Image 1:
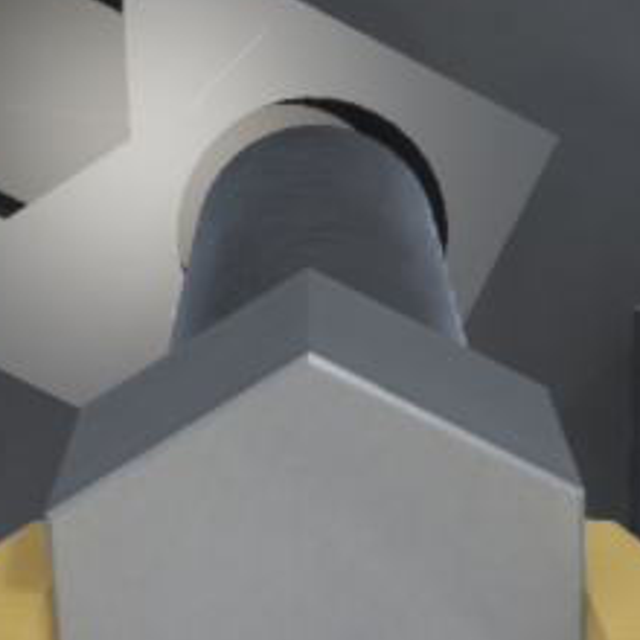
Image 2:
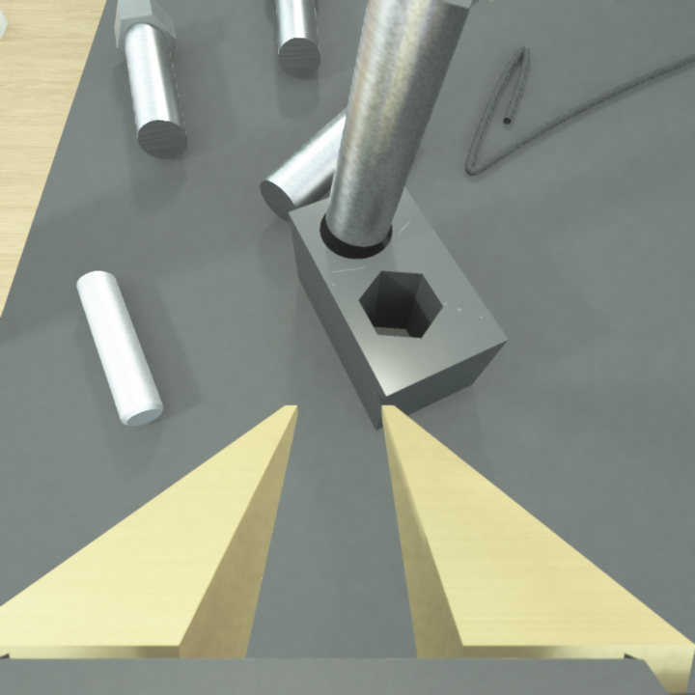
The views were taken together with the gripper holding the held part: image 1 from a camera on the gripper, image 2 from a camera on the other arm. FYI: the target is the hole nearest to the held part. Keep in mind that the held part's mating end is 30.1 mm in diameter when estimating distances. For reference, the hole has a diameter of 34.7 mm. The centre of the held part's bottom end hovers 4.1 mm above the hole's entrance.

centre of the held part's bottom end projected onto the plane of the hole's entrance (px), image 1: (313, 241)
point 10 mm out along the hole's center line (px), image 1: (319, 236)
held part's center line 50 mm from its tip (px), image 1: (317, 352)
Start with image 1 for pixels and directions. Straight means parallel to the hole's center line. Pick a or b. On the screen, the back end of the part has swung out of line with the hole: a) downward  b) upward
a
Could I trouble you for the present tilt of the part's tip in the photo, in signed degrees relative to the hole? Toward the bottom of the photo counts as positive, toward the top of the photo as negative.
-10.3°
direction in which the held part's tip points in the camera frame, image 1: [-0.02, -0.23, 0.97]
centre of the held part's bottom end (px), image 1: (315, 242)
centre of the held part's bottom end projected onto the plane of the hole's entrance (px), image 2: (357, 227)
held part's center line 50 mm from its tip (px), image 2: (384, 125)
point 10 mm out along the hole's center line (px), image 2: (356, 214)
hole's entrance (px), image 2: (356, 228)
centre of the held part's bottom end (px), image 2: (357, 221)
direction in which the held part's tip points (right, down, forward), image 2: [-0.18, 0.48, 0.86]
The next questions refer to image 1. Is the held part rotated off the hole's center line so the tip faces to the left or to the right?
right
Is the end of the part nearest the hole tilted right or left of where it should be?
right
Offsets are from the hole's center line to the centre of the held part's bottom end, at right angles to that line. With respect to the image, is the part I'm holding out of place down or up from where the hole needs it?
down
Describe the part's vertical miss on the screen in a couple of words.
Too far down
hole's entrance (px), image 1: (313, 232)
